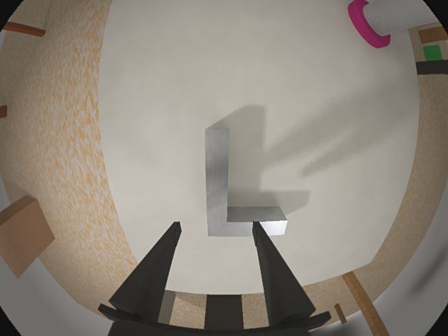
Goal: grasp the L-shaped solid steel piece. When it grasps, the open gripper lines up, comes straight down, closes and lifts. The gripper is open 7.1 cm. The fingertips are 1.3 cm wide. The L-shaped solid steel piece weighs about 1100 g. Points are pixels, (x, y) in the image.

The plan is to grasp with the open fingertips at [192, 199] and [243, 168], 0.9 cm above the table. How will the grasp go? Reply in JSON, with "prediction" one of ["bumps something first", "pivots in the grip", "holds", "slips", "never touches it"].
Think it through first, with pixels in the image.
Way in: clear.
The fingers overlap it by 2.4 cm from their tips.
Width at the pads: 3.5 cm
Once gripped, the pads press on it about 30° from head-on.
Weight: about 1100 g
Center of mass: [232, 199], 2.3 cm horizontally from the middle of where it's gripped
That's more twist than the pads can resist.
Answer: {"prediction": "pivots in the grip"}
